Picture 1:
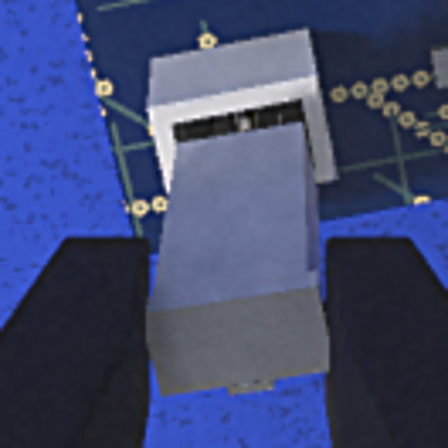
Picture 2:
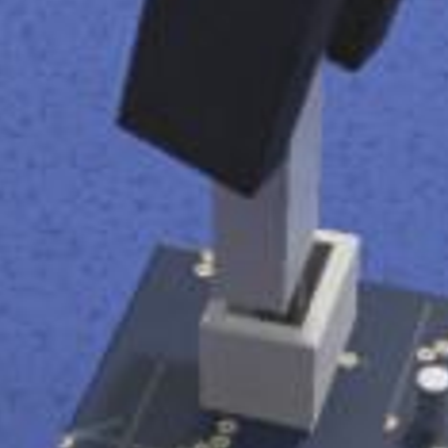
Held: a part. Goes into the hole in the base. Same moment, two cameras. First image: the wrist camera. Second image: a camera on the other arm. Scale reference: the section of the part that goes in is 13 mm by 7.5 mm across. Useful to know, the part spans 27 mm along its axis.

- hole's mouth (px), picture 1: [243, 146]
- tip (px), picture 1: [246, 164]
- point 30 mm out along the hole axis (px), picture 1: [256, 338]
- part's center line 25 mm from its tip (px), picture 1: [238, 324]
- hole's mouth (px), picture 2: [280, 277]
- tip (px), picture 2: [264, 270]
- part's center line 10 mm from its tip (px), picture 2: [267, 191]
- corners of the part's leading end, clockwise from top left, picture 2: [246, 227], [316, 239], [283, 315], [211, 301]
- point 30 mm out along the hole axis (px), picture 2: [285, 38]
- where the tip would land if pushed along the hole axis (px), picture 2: [264, 274]
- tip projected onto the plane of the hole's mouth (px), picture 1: [246, 161]

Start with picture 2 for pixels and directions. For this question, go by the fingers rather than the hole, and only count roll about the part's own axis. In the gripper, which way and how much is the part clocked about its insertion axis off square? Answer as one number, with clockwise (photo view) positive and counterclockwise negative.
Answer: -12°

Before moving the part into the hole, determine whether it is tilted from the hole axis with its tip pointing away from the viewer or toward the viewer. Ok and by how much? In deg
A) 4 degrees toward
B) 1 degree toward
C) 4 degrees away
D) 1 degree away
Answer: A

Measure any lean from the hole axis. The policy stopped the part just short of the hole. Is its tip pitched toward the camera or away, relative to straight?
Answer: Its tip is pitched toward the camera.

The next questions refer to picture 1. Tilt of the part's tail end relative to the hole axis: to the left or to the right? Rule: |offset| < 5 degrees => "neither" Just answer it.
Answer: neither
